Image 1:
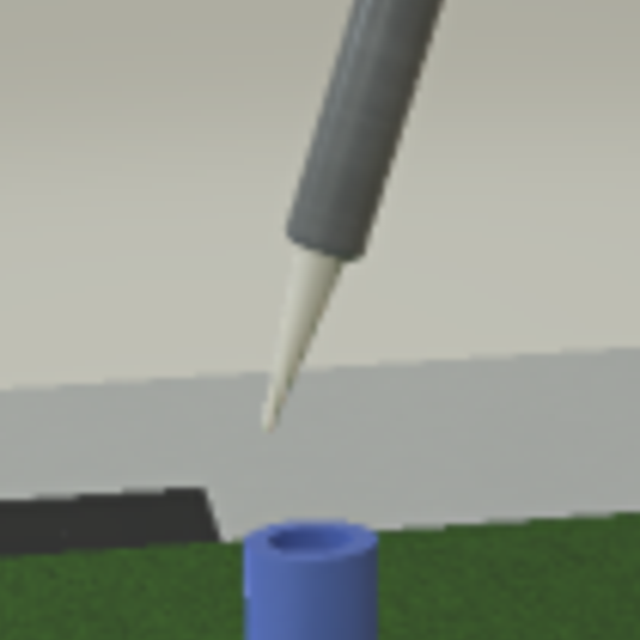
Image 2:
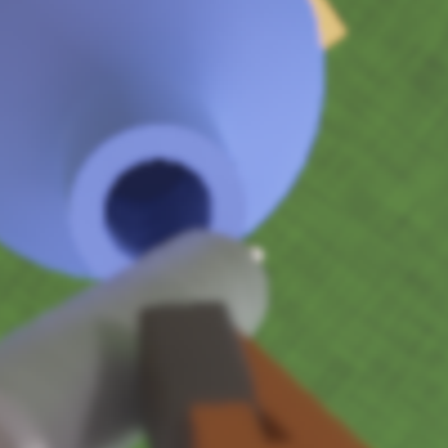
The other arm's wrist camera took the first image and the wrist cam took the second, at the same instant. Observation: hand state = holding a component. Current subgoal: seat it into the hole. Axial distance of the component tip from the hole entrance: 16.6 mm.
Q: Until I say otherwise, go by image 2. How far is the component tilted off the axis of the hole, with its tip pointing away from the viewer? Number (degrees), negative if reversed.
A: 15
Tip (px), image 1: (266, 432)
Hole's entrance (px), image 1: (310, 539)
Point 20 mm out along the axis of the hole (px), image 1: (306, 394)
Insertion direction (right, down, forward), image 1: [0.05, 0.91, 0.42]
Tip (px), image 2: (254, 255)
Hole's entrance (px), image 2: (158, 212)
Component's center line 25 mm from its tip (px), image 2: (206, 291)
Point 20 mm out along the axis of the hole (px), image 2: (175, 272)
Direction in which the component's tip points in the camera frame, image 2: [0.26, -0.21, 0.94]
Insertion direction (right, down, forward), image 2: [-0.03, -0.38, 0.92]
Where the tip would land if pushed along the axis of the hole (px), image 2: (234, 206)
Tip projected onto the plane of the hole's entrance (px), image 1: (270, 554)
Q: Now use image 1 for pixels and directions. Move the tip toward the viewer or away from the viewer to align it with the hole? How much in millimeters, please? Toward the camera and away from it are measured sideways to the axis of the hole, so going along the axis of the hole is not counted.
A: 5.8 mm away
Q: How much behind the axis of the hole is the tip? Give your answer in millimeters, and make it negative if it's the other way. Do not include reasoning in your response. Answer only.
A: -5.8
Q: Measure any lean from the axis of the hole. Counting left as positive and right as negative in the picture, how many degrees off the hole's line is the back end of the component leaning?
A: -19°
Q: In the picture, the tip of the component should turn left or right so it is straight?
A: right
